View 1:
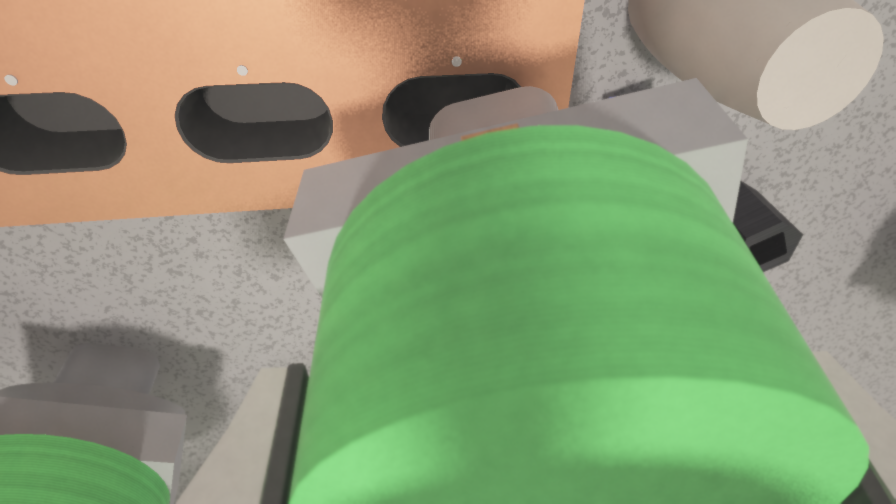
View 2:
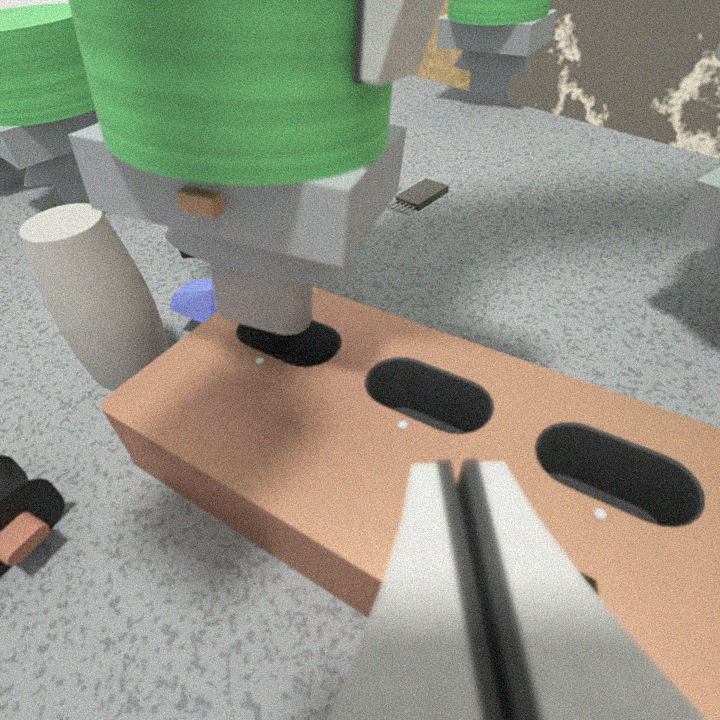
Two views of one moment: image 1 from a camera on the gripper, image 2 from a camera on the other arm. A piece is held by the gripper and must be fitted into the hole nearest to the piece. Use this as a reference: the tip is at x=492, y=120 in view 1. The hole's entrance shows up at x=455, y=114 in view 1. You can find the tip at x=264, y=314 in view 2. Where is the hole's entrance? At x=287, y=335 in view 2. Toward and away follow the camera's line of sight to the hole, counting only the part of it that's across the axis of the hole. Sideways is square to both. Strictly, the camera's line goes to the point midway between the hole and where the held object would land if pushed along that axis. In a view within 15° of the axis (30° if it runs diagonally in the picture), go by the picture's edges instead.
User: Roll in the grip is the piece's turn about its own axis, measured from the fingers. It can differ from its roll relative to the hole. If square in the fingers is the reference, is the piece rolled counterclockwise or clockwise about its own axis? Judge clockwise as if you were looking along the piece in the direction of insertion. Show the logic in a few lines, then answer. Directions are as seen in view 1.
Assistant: Across its tip, its midline runs from x=433, y=134 to x=552, y=106
Square in the fingers, that would run from x=431, y=121 to x=552, y=119
So it's rolled about 14° counterclockwise
Final answer: Counterclockwise

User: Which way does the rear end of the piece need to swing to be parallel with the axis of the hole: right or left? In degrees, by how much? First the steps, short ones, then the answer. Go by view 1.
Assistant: Tip at x=492, y=120
50 mm back along its center line: x=525, y=303
If it were straight, that would be at x=557, y=276
The difference has a component of 39.3 px left
At about 7.03 px/mm, that's 39.3 / 7.03 = 5.6 mm
Its rear end leans asin(5.6 / 50) = 6° that way, so its tip points right
Final answer: Right, 6°

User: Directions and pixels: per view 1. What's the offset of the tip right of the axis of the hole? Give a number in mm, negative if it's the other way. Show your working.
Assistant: Tip at x=492, y=120, hole at x=455, y=114
Gap along the axis ≈ 4.7 mm
Pushed straight in, it lands at x=488, y=111
Its miss has a component of 31.5 px right
Scale that way ≈ 4.61 px/mm
Offset = 31.5 / 4.61 = 6.8 mm
Final answer: 6.8

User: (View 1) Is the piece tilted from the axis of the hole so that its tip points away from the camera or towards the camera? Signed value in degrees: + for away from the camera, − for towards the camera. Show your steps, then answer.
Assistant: If it were straight, the piece would be seen about 28° from end-on
It's seen about 32° from end-on
Its rear end leans 32 - 28 = 4° away from the camera, so its tip points towards the camera
Final answer: -4

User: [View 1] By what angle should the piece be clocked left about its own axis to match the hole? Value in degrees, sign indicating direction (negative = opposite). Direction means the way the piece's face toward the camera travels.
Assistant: -14
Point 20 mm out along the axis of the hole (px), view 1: x=469, y=159
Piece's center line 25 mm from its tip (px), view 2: x=258, y=230
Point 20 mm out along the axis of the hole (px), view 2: x=275, y=274
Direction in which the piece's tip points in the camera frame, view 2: [-0.06, 0.76, 0.65]
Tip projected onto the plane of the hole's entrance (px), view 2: x=267, y=328

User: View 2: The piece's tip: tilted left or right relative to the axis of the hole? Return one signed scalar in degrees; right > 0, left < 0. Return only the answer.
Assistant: -8

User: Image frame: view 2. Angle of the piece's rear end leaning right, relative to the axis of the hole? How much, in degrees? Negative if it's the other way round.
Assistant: 8
